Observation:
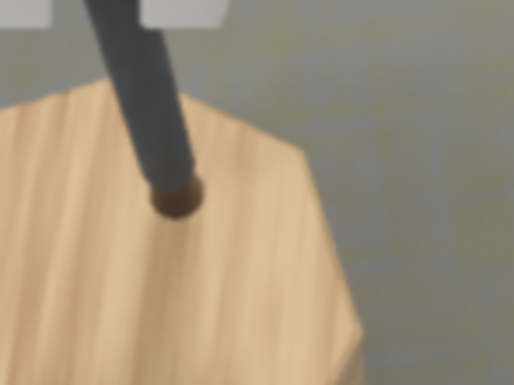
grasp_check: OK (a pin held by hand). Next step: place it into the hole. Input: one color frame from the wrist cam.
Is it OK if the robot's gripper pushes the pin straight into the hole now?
Yes. It's lined up and straight, so slide it straight in.
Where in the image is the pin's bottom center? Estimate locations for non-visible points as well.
(168, 166)
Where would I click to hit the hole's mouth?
(176, 193)
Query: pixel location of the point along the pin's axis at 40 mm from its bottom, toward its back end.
(128, 29)
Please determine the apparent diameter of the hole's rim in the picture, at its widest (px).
57 px
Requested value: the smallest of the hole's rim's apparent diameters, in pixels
53 px
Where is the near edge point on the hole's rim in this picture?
(184, 218)
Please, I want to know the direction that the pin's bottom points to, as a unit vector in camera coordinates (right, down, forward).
[0.14, 0.36, 0.92]
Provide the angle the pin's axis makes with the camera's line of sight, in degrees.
22°
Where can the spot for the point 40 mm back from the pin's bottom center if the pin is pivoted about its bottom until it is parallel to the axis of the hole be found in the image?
(128, 30)
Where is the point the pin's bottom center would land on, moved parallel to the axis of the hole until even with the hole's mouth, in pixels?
(175, 192)
